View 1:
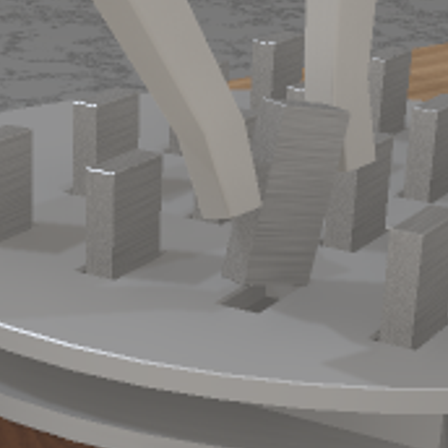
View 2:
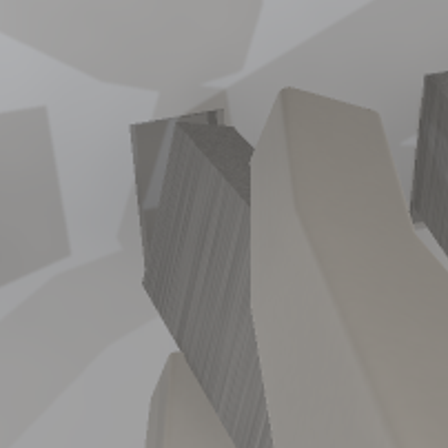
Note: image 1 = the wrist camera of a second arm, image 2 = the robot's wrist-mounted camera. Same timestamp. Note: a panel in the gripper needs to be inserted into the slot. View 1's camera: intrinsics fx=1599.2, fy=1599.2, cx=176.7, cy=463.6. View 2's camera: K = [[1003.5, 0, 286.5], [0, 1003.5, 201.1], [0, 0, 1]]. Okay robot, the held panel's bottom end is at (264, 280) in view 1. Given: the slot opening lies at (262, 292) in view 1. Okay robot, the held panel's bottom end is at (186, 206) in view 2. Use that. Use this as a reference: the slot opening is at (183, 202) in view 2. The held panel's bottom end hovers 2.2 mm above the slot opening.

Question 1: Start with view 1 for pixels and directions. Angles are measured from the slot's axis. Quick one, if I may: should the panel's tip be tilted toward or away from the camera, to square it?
Away

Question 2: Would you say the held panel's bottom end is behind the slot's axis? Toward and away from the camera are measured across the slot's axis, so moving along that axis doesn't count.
Yes

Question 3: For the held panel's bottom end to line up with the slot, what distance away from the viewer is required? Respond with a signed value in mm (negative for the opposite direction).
-1.1

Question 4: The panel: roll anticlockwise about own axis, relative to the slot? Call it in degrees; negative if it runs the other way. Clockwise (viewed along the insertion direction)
-18

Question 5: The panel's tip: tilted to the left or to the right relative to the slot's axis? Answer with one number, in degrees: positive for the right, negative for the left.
-10

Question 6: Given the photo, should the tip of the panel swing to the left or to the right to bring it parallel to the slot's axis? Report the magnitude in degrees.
10° right

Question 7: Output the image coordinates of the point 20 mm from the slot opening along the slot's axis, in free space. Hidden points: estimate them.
(268, 201)

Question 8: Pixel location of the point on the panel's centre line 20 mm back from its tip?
(287, 188)

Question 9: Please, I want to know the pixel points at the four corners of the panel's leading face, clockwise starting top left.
(220, 275), (285, 275), (307, 285), (243, 286)

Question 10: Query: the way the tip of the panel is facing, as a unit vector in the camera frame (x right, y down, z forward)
[-0.21, 0.92, 0.34]

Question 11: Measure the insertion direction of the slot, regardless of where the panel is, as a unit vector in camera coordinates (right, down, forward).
[-0.04, 0.90, 0.44]

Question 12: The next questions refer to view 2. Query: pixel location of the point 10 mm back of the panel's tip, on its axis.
(216, 246)

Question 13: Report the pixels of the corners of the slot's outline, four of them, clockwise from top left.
(136, 128), (218, 114), (224, 266), (151, 281)

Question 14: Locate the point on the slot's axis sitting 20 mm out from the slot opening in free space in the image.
(228, 318)

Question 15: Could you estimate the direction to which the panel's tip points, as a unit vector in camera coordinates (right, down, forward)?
[-0.40, -0.42, 0.81]

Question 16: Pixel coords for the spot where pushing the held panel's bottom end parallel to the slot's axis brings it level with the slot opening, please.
(181, 194)

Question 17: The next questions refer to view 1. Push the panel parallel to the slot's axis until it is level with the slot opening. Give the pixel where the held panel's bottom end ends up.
(264, 290)

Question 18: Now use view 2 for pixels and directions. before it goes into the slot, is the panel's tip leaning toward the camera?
no

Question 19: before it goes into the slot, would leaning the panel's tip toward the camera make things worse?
no

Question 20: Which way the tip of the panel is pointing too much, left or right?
It points too much to the left.
